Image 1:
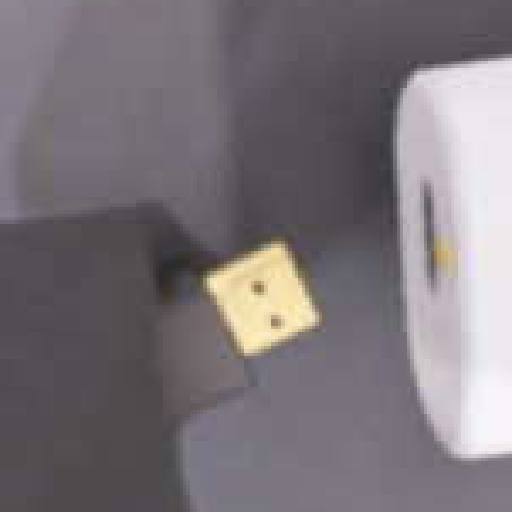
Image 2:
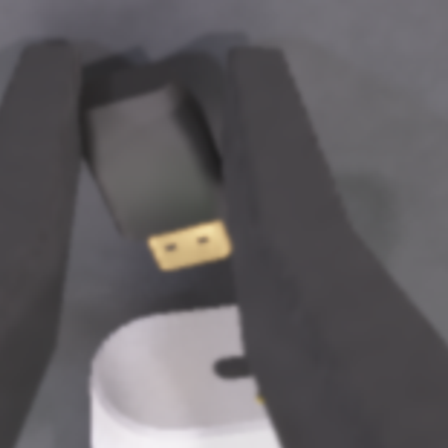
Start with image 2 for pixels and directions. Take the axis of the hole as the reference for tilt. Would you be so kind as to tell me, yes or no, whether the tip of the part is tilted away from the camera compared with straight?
Yes
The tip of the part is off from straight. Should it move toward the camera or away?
toward
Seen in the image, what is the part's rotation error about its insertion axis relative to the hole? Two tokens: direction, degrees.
clockwise 10
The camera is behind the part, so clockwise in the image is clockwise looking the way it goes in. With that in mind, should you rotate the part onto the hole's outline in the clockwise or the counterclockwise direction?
Rotate it in the counterclockwise direction.
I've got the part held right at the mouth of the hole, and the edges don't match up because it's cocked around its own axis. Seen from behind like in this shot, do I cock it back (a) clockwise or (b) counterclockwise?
b
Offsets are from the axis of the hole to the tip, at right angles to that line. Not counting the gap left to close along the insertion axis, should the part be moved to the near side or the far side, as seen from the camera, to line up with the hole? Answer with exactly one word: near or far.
near
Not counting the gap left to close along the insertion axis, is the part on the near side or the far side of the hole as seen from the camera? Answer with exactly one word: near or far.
far
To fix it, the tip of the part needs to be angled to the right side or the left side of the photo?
It needs to be angled to the left side.
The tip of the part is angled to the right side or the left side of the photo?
It is angled to the right side.
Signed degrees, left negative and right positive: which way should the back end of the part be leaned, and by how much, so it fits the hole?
+18°
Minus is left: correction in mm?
7.1 mm
